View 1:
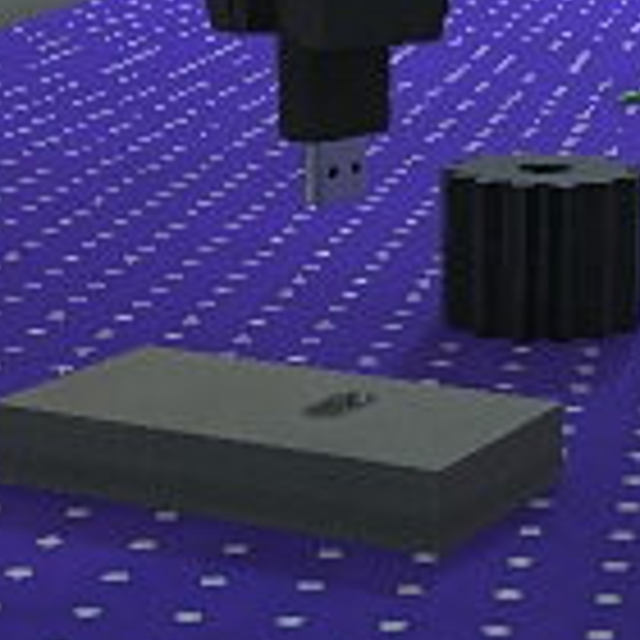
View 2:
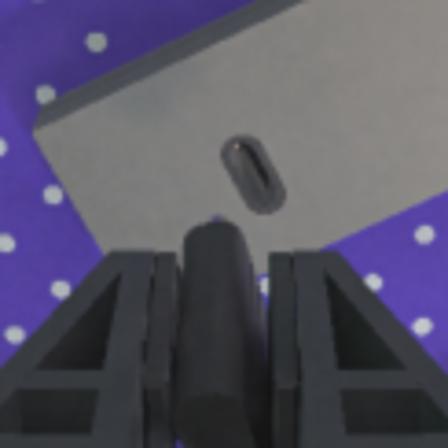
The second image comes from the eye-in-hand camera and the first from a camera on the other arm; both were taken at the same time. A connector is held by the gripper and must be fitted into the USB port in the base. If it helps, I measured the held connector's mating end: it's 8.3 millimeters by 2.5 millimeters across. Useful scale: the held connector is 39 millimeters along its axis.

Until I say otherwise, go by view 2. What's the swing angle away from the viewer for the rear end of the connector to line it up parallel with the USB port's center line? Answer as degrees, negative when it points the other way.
0
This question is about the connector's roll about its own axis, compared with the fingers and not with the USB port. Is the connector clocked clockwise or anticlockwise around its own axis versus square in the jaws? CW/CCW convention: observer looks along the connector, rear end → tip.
Anticlockwise
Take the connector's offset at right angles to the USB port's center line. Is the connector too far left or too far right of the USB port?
left
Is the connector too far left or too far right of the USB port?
left
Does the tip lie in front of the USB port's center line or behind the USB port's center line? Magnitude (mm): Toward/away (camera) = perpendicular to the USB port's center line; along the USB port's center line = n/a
In front, 2.3 mm
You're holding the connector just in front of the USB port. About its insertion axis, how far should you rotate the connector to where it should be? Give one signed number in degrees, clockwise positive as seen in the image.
-11°
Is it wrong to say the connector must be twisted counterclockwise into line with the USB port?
No
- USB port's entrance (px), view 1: [339, 404]
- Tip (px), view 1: [335, 199]
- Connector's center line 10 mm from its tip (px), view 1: [335, 106]
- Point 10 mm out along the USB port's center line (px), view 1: [338, 315]
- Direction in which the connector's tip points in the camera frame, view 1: [-0.02, 0.98, 0.20]
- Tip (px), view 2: [226, 247]
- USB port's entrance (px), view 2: [253, 174]
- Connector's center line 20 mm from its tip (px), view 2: [224, 344]
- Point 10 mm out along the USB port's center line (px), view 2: [254, 211]
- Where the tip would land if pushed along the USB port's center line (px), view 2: [228, 157]
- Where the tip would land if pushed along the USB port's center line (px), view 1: [336, 414]
